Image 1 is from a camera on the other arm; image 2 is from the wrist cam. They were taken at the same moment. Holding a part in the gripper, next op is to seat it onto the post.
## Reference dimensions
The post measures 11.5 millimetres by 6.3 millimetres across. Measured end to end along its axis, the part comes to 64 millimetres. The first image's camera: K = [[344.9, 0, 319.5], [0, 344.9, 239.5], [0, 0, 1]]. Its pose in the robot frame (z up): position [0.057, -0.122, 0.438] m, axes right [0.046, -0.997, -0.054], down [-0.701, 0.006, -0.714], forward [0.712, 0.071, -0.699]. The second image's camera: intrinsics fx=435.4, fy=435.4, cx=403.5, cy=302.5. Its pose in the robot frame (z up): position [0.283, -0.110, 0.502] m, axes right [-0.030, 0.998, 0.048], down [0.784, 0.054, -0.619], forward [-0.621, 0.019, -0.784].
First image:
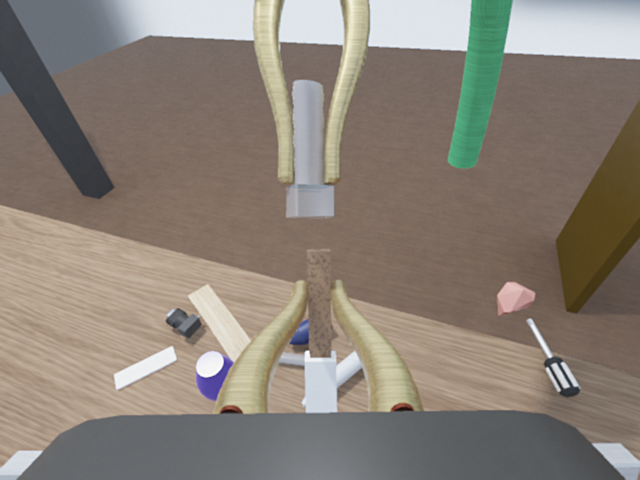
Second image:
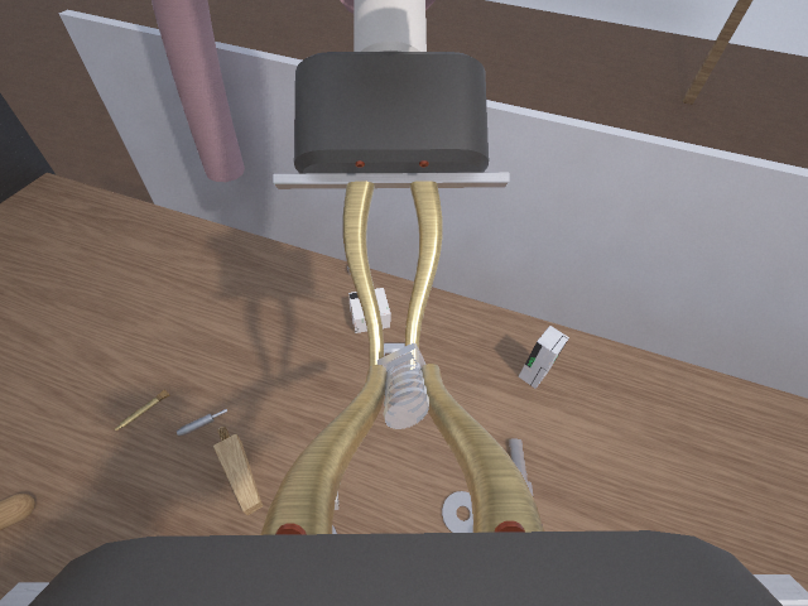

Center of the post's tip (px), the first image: (318, 250)
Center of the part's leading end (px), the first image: (310, 217)
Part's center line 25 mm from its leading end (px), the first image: (309, 165)
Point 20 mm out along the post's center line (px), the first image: (318, 210)
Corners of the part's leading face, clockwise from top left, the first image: (286, 218), (296, 216), (335, 216), (322, 218)
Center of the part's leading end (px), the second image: (402, 365)
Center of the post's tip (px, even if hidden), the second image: (394, 367)
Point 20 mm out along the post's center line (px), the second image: (394, 372)
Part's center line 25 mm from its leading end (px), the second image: (403, 379)
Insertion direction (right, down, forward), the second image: [-0.02, 0.04, 1.00]
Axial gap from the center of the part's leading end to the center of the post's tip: 16.6 mm
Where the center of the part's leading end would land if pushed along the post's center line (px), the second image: (402, 361)
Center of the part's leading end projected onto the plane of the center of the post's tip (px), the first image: (311, 251)
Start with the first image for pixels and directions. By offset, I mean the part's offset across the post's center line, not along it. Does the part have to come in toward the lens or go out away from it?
out
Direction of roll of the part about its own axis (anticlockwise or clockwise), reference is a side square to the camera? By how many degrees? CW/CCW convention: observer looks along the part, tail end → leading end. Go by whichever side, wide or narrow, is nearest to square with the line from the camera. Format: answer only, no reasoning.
Anticlockwise, 23°
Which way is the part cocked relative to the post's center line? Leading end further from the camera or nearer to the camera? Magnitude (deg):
Nearer, 8°
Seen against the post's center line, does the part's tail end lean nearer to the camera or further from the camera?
Further
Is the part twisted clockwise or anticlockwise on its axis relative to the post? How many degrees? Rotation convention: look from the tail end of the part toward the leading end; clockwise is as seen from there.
Anticlockwise, 25°
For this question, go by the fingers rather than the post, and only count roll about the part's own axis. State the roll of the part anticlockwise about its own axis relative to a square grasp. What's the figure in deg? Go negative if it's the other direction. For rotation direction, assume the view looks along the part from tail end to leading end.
+25
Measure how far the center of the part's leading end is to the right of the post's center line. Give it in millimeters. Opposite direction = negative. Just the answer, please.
-3.8
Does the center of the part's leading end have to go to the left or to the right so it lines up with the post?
Right
